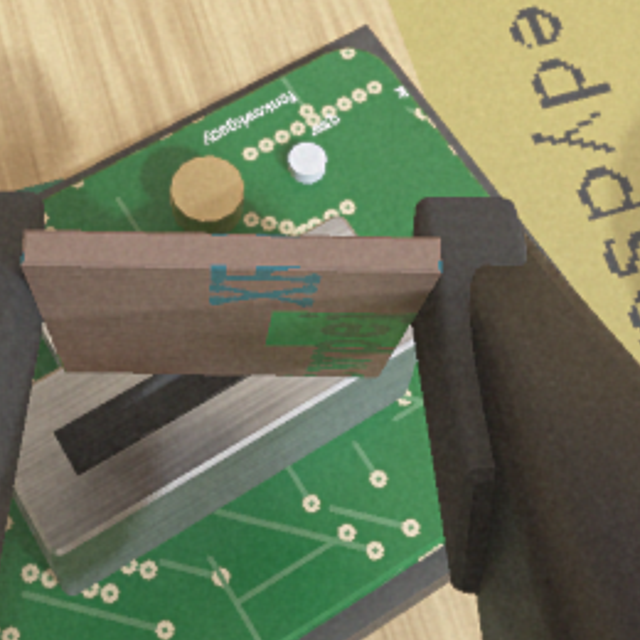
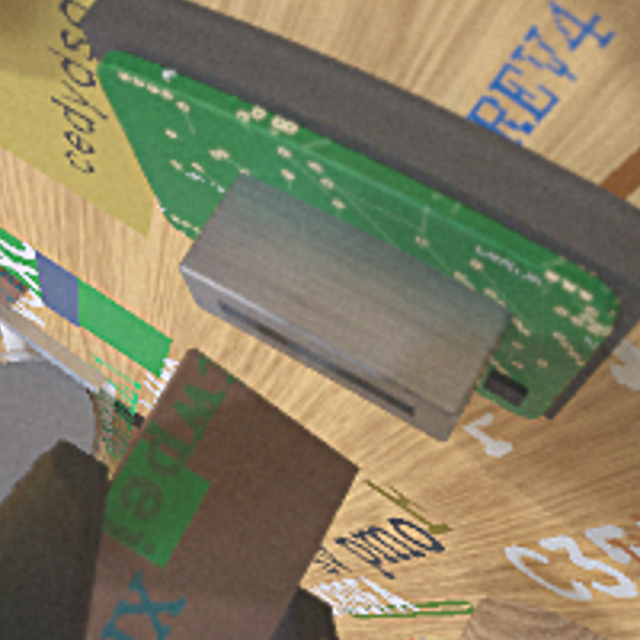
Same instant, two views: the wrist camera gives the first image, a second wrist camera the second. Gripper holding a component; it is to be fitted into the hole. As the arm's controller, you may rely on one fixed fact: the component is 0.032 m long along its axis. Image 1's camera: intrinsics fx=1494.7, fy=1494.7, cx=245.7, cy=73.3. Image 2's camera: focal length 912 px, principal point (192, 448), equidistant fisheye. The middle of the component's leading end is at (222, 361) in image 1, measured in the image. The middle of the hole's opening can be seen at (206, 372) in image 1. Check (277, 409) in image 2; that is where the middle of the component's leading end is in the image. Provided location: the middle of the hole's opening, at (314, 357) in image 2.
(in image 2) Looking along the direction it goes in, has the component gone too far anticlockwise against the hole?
No
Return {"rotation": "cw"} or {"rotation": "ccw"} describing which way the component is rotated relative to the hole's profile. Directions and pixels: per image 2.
{"rotation": "cw"}
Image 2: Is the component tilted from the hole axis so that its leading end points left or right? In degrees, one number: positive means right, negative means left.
-2
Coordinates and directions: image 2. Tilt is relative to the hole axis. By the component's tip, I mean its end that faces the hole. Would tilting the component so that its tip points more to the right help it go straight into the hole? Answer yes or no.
yes
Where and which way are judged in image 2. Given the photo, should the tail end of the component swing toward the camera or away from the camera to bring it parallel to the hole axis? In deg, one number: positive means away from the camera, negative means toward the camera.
+9
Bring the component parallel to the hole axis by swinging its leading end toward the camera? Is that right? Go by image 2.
yes
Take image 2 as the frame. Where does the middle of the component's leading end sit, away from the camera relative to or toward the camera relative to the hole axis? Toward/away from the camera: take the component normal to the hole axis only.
toward
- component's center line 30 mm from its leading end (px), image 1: (231, 259)
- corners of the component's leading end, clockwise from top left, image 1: (66, 345), (377, 351), (377, 378), (64, 372)
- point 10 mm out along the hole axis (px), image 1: (205, 326)
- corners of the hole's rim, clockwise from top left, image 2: (215, 298), (415, 408), (413, 417), (221, 310)
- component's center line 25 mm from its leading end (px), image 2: (165, 609)
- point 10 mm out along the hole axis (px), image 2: (269, 431)
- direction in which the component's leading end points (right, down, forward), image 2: [0.49, -0.84, 0.24]
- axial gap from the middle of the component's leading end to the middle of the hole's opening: 7.9 mm
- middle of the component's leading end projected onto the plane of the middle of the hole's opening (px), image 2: (313, 350)
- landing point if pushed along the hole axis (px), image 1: (221, 396)
